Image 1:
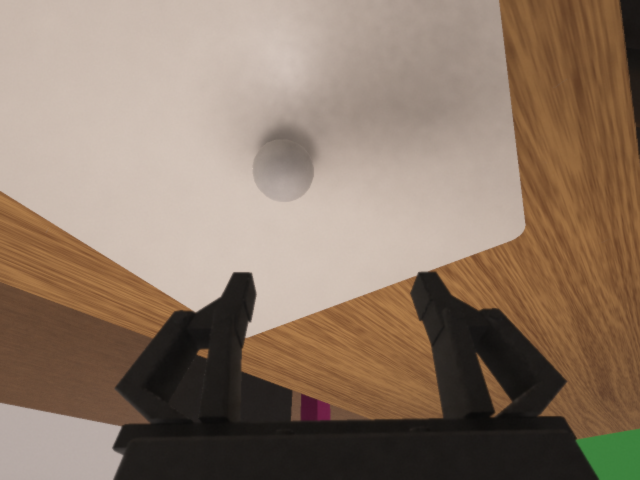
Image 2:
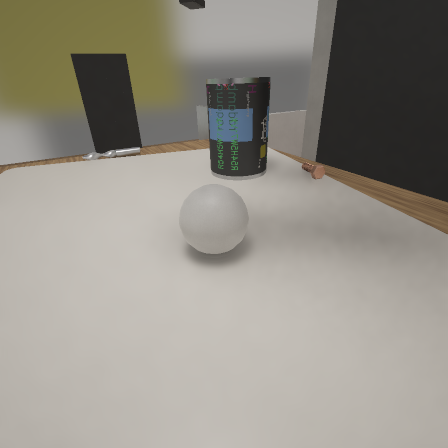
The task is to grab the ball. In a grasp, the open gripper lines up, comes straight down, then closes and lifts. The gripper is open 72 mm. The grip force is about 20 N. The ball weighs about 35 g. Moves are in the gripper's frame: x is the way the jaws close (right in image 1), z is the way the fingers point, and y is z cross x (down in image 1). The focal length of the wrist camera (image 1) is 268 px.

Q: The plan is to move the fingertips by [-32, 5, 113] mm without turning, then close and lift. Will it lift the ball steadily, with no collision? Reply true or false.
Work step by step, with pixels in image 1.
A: Open fingertips: [238, 174] and [330, 175]
Their height above the table: 30 mm
Way in: clear.
The fingers overlap it by 19 mm from their tips.
Width at the pads: 46 mm
Once gripped, the pads press on it about 10° from head-on.
Weight: about 35 g
Center of mass: [283, 171], 1 mm horizontally from the middle of where it's gripped
The pads can hold that.
Answer: true

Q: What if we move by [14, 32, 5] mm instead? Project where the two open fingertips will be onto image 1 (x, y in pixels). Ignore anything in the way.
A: [289, 314] and [421, 313]

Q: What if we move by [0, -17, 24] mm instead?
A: [257, 220] and [408, 221]

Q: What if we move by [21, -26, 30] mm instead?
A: [302, 198] and [452, 198]

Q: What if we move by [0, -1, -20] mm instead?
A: [245, 322] and [429, 321]
